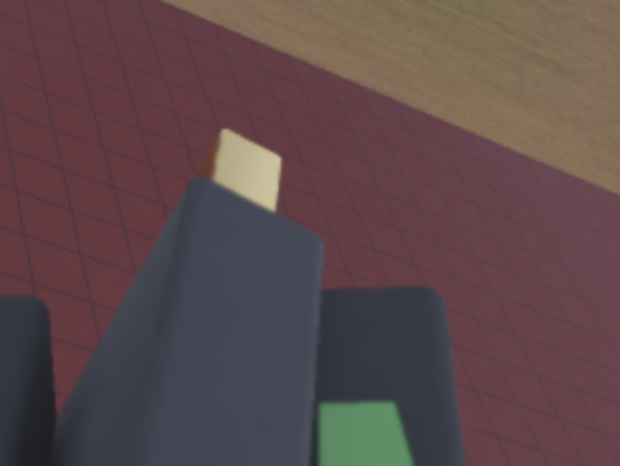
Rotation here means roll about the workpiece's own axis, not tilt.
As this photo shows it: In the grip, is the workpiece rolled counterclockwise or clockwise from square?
clockwise
